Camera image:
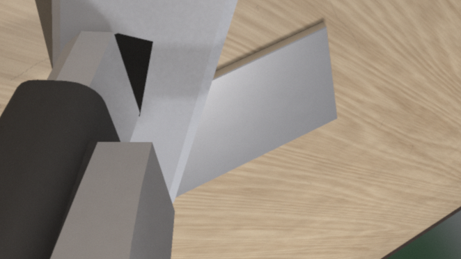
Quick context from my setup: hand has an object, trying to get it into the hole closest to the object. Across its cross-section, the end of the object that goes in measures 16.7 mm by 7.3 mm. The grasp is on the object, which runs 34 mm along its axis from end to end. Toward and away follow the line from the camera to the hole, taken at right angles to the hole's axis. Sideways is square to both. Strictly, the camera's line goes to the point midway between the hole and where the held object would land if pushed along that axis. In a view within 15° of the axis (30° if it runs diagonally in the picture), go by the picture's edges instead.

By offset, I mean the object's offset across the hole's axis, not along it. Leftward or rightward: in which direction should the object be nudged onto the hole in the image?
Rightward

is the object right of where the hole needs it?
no

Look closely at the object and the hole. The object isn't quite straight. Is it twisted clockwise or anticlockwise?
anticlockwise

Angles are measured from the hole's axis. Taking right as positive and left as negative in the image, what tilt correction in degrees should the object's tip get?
-2°
